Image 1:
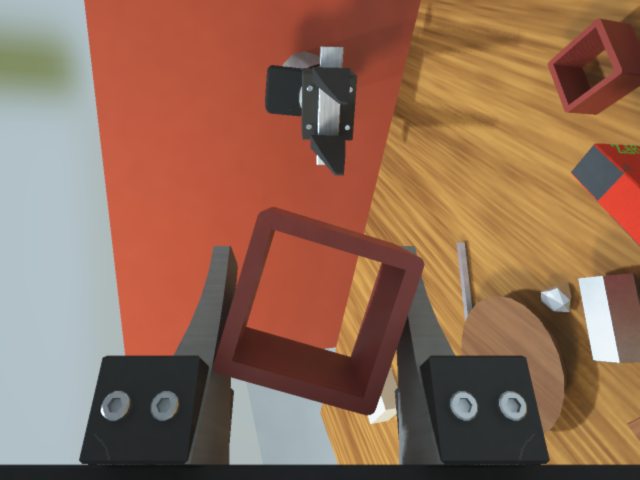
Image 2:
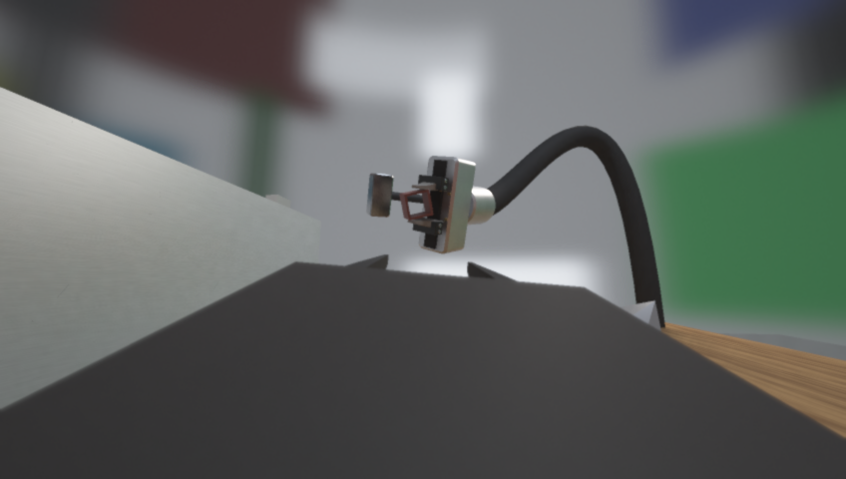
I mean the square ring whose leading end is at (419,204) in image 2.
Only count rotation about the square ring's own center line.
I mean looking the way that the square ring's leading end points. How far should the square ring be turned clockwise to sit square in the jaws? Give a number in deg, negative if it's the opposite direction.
-17.2
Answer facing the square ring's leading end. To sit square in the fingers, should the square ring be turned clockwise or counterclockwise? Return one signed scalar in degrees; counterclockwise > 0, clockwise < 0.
-17.2
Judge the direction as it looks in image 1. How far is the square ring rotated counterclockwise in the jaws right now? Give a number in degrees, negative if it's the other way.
-17.2
